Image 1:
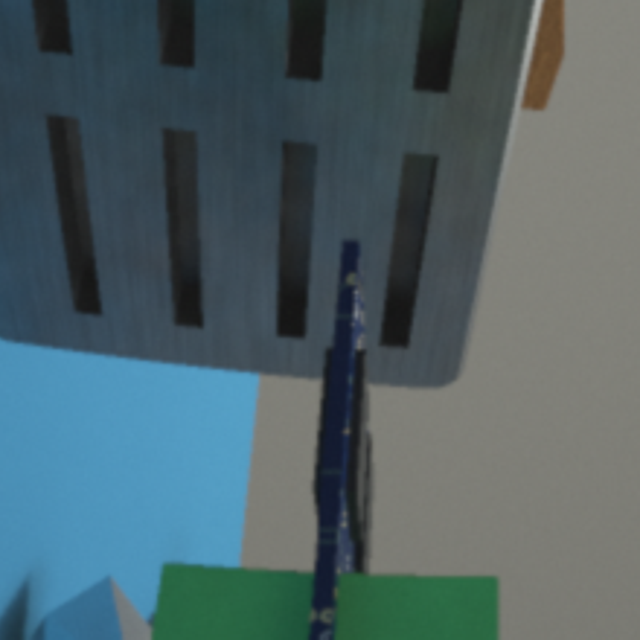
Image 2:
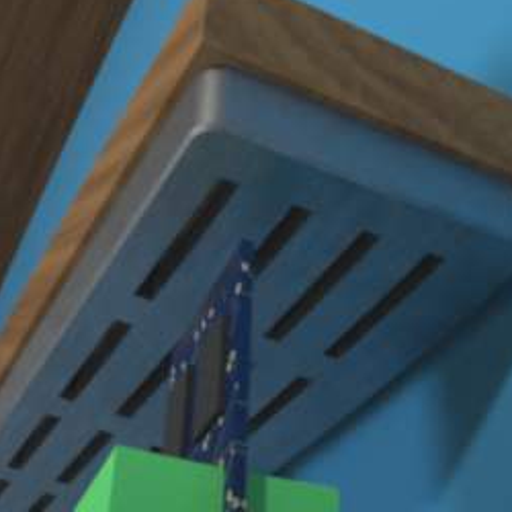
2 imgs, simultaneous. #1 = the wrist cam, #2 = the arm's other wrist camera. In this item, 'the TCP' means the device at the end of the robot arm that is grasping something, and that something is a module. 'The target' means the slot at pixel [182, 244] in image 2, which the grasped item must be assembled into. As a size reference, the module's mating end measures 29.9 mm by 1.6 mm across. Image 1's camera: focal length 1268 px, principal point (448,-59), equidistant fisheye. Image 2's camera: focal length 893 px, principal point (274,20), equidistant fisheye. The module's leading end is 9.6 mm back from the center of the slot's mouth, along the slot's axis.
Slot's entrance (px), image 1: (406,259)
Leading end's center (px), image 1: (357,335)
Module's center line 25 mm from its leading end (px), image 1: (341,557)
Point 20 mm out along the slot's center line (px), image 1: (399,419)
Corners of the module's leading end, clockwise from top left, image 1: (342,238), (359,239), (370,416), (355,416)
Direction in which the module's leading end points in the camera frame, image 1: [0.01, -0.58, 0.81]
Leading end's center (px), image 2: (209,300)
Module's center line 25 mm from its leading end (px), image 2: (199,456)
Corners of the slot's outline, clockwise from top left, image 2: (219,176), (241,184), (152,301), (132,294)
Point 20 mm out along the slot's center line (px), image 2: (171,356)
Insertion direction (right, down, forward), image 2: [0.01, -0.58, 0.81]
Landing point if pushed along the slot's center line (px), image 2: (213,249)
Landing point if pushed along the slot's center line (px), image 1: (362,263)
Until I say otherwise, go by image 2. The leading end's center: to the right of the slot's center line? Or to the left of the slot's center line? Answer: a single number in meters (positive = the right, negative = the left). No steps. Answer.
0.005
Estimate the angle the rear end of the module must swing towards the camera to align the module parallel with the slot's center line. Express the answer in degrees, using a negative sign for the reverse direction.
0
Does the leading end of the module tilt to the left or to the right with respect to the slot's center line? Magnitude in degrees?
0 degrees
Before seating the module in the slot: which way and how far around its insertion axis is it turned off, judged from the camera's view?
counterclockwise 6°
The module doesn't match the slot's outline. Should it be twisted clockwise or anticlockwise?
clockwise
